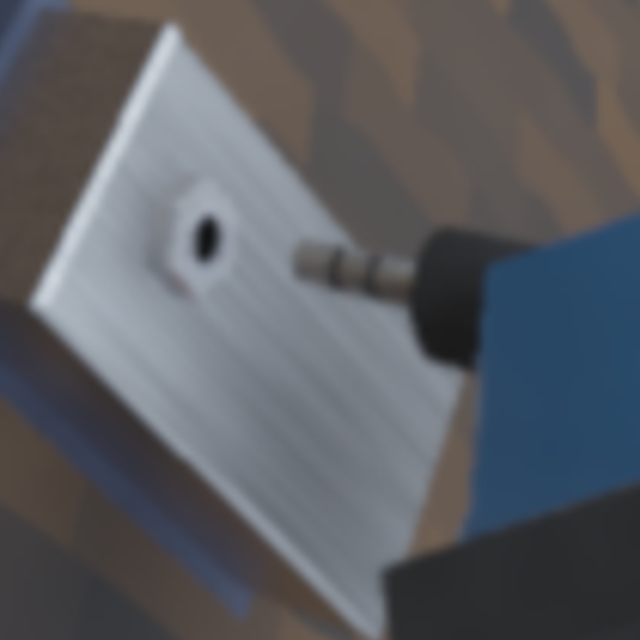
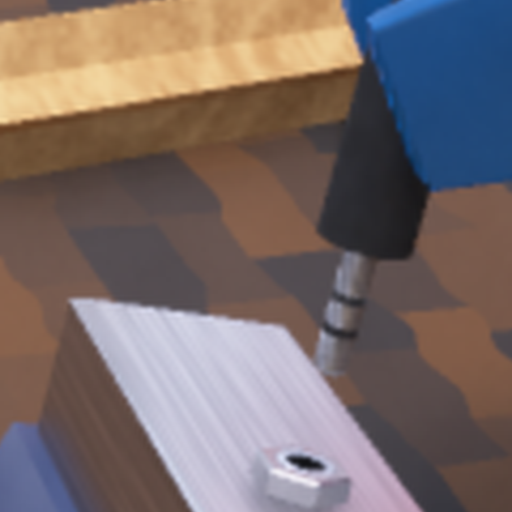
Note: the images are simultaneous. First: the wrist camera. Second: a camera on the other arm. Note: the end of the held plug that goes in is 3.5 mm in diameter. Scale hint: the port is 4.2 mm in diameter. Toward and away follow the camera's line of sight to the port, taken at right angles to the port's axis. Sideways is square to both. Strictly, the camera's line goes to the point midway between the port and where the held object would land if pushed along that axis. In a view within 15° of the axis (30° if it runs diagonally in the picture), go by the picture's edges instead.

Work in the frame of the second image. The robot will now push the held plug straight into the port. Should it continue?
Yes. It's lined up and straight, so slide it straight in.
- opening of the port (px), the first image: (206, 239)
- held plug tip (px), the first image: (299, 259)
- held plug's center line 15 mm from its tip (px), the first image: (454, 296)
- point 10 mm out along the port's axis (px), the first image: (298, 261)
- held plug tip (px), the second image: (328, 371)
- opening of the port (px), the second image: (305, 463)
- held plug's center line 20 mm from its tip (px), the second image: (380, 185)
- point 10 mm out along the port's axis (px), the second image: (330, 372)
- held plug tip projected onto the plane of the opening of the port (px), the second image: (303, 462)
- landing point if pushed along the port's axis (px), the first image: (207, 236)
